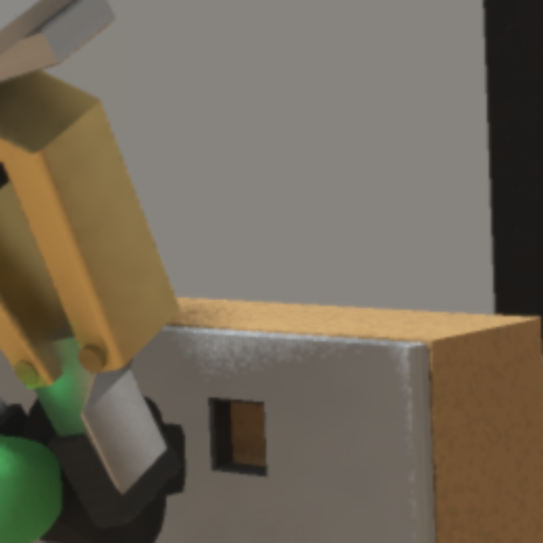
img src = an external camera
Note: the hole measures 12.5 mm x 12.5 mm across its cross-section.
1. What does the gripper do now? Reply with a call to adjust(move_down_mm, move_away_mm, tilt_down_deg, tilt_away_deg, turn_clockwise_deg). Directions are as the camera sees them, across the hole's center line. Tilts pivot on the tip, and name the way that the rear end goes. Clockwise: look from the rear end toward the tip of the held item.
adjust(0.0, 0.0, 0, 0, 0)
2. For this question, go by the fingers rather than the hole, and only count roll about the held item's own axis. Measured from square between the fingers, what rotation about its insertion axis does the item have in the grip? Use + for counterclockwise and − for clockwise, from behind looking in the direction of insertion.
-11°
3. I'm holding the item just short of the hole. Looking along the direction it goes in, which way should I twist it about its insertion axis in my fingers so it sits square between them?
Counterclockwise
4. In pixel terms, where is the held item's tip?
(171, 452)
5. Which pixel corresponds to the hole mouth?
(237, 436)
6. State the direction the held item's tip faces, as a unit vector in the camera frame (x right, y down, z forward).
[0.64, -0.06, 0.77]
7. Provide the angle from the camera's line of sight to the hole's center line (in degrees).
43 degrees
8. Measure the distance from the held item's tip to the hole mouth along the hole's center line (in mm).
17.9 mm
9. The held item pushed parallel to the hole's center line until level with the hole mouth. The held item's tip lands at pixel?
(237, 436)
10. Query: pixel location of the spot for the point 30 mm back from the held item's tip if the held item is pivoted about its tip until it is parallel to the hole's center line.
(51, 480)
